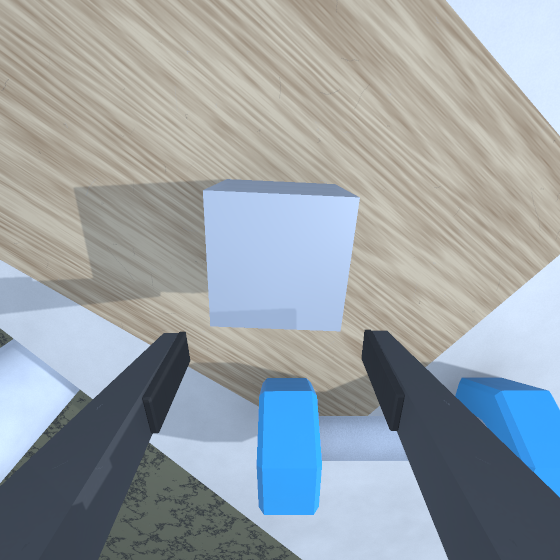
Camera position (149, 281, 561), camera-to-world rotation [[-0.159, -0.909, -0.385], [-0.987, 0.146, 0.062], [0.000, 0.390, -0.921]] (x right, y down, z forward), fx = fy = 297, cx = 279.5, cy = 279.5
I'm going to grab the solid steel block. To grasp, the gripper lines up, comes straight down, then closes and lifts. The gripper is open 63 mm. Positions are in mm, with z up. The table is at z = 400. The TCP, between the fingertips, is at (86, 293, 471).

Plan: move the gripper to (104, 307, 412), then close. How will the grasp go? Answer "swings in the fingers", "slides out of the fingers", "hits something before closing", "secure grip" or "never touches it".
hits something before closing

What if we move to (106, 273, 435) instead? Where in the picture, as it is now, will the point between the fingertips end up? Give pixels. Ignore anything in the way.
(312, 255)

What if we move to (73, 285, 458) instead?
(298, 350)

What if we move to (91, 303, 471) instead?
(245, 338)
